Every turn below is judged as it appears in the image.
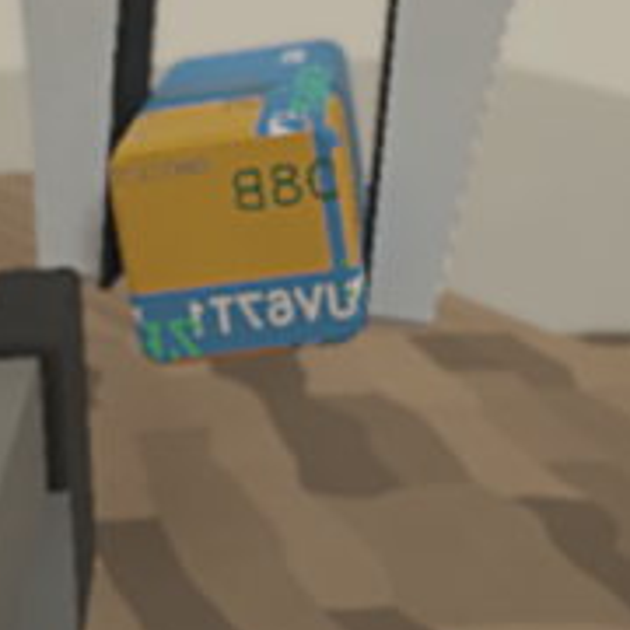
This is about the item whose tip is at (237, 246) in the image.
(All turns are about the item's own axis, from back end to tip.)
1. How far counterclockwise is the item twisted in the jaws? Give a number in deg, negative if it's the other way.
13.6
